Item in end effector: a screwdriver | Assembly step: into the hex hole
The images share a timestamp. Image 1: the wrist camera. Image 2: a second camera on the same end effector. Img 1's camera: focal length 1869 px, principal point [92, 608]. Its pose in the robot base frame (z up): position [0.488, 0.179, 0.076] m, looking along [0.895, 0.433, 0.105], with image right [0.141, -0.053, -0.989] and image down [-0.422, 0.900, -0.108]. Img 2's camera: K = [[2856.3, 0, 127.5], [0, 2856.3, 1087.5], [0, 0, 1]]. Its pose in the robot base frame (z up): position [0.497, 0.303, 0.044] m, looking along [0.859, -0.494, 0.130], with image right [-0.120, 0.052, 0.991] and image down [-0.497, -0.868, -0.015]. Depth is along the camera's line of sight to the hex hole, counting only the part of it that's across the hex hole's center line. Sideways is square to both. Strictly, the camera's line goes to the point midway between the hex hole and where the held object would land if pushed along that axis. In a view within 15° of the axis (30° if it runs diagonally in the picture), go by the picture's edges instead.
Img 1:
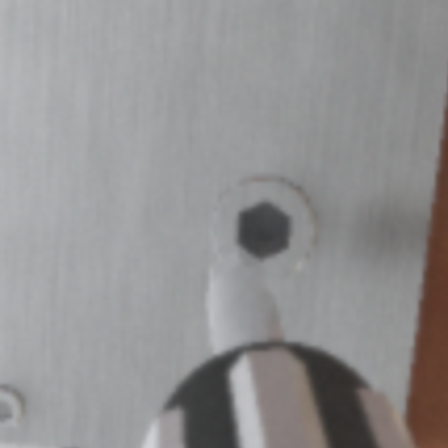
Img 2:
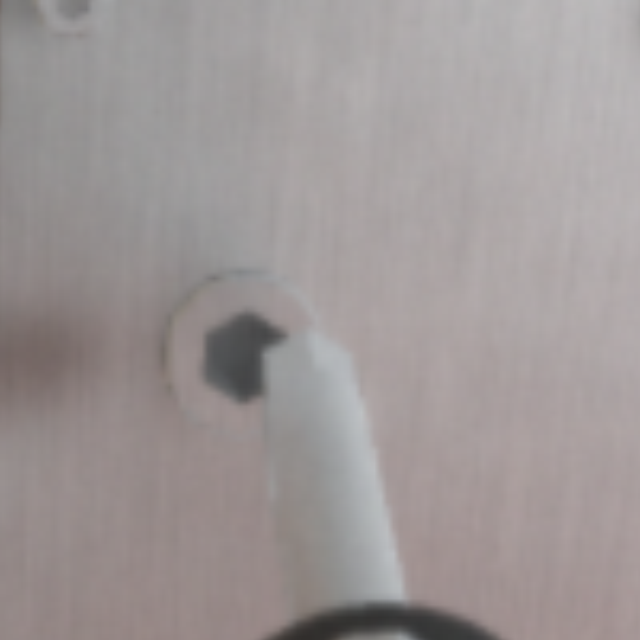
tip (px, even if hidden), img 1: [236, 280]
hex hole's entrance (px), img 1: [263, 230]
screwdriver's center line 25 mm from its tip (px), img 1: [246, 331]
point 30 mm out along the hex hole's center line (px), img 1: [248, 294]
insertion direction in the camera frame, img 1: [0.14, -0.42, 0.90]
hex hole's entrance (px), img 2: [245, 357]
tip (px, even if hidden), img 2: [305, 374]
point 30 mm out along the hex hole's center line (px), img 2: [308, 471]
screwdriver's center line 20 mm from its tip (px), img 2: [321, 466]
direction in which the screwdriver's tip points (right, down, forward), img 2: [-0.01, -0.54, 0.84]
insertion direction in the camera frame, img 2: [-0.12, -0.50, 0.86]
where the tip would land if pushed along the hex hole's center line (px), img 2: [274, 324]
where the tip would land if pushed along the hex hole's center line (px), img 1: [244, 250]
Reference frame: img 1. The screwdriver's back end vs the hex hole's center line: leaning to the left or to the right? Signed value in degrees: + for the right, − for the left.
7
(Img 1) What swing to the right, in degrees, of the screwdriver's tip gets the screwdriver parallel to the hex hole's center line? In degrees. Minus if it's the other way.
7
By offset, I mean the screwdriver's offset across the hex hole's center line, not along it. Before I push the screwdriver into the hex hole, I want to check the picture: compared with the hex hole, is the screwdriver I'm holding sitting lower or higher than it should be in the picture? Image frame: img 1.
lower
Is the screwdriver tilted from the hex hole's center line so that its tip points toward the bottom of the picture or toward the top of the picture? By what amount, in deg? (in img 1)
3 deg down
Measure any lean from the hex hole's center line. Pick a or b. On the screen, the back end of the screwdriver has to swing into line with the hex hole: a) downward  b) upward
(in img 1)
a
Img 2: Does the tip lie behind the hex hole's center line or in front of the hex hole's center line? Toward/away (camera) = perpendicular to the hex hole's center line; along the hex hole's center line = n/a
in front
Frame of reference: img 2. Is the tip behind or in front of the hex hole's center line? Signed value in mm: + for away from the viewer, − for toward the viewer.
-1.0
